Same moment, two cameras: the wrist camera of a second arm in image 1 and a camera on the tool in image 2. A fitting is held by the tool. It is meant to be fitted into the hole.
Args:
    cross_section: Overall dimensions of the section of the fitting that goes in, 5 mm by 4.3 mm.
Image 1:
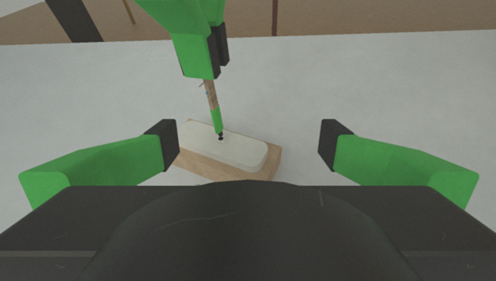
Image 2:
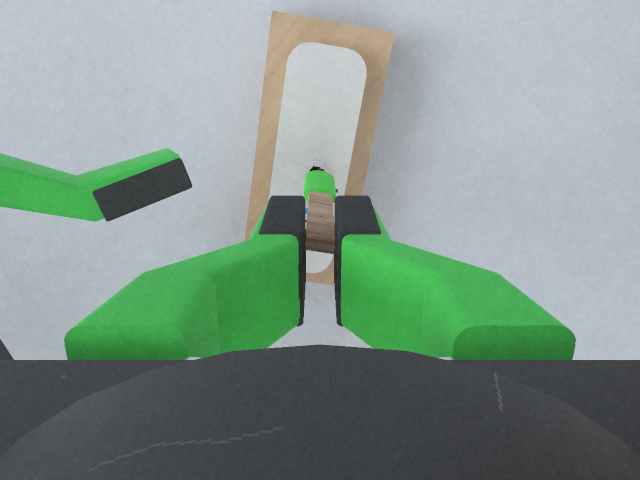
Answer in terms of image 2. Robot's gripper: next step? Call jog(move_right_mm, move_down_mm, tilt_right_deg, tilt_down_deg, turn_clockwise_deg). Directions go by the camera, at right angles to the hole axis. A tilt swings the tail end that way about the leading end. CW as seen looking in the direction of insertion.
jog(-1.7, 0.3, 0, 0, 0)
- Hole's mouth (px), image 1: (220, 138)
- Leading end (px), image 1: (220, 135)
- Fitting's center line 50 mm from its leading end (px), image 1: (210, 91)
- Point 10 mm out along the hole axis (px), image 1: (219, 131)
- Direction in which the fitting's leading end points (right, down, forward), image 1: [0.06, 0.69, 0.72]
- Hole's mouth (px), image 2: (315, 172)
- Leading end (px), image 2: (319, 173)
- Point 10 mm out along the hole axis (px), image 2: (315, 178)
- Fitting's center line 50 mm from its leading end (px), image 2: (319, 211)
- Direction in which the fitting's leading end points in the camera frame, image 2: [0.00, -0.36, 0.93]
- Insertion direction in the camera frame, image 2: [0.00, -0.36, 0.93]
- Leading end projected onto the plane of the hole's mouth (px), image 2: (319, 171)
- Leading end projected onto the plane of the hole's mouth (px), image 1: (221, 137)
